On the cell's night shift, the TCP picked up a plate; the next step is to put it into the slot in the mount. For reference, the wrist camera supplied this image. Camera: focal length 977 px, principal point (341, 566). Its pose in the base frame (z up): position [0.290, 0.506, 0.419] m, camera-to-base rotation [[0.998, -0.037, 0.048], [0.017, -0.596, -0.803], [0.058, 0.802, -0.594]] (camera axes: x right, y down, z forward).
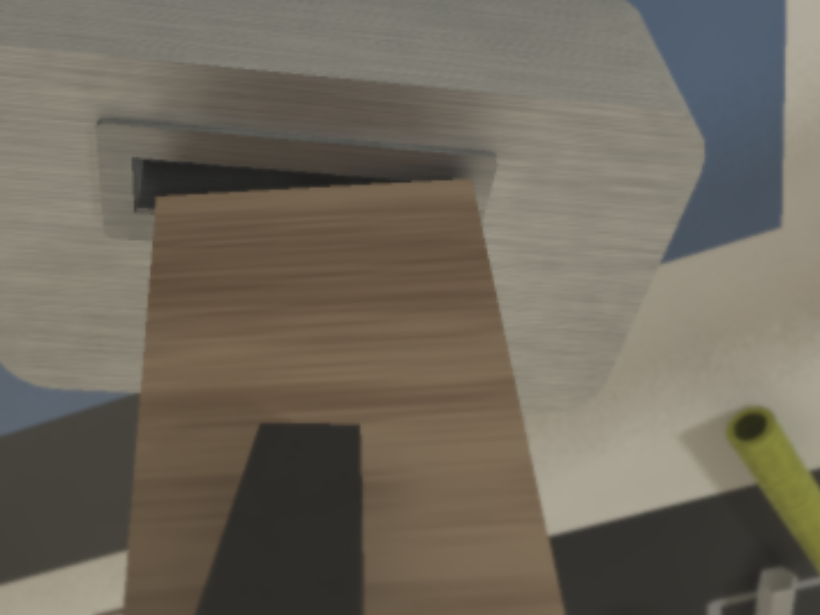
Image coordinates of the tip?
(315, 207)

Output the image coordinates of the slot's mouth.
(297, 198)

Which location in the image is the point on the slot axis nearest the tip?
(297, 205)

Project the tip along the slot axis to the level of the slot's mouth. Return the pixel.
(314, 200)

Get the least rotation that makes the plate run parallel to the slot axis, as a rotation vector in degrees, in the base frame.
[-3, 0, 0]

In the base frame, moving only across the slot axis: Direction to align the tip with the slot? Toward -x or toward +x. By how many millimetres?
-x, 2.4 mm

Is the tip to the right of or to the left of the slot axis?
Right

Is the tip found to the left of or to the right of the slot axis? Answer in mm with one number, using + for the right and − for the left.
2.3

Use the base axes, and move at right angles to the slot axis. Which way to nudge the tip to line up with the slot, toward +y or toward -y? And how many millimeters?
+y, 0.3 mm

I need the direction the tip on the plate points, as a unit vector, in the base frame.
[0.00, 0.05, -1.00]

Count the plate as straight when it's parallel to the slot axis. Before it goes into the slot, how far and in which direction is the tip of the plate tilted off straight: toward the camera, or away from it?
3° toward the camera

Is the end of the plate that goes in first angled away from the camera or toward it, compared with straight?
toward

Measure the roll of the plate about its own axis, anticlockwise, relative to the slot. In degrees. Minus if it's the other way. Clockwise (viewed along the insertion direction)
9

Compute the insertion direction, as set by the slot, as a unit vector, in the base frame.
[0.00, 0.00, -1.00]

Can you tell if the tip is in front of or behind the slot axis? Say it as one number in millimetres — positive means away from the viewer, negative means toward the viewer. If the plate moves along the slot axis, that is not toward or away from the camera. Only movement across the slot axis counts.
0.4
